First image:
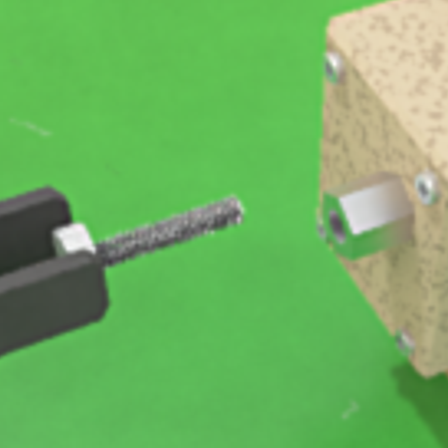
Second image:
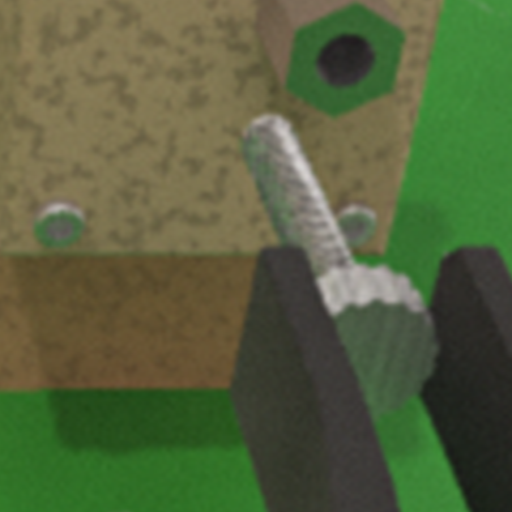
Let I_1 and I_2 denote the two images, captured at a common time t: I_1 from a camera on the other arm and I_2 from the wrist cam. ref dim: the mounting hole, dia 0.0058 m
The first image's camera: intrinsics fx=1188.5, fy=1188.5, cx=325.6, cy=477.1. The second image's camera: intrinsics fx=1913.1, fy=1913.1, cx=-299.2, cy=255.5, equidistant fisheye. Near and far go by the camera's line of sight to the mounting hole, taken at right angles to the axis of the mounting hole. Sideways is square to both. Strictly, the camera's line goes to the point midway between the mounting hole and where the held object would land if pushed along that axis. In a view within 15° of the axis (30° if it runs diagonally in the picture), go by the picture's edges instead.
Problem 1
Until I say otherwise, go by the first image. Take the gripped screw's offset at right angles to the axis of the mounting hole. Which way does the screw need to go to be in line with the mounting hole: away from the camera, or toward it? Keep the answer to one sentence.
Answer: It needs to go toward the camera.

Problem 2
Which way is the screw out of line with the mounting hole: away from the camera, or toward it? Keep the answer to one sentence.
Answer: It is out of line away from the camera.

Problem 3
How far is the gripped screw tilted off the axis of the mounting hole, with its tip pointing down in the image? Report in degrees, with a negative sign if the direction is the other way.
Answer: 0

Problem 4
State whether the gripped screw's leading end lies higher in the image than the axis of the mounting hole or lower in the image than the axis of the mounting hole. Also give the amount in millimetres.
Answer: Higher, 7.9 mm

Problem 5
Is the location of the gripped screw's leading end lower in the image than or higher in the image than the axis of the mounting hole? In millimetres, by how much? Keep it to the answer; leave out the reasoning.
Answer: Higher, 7.9 mm
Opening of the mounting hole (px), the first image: [337, 226]
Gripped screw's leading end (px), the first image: [237, 209]
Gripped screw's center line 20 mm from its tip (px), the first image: [126, 247]
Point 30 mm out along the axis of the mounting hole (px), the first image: [170, 285]
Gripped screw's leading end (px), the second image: [267, 139]
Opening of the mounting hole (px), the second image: [345, 60]
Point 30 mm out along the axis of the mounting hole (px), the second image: [446, 253]
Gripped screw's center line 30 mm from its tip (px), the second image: [361, 362]
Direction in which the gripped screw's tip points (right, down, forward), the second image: [0.00, -0.59, 0.81]
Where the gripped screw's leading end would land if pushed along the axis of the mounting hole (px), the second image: [232, 61]
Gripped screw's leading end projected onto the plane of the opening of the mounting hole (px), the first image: [306, 186]

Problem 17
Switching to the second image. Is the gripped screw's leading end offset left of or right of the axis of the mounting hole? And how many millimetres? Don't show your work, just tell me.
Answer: Left, 9.5 mm

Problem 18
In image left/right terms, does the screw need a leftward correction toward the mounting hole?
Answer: No
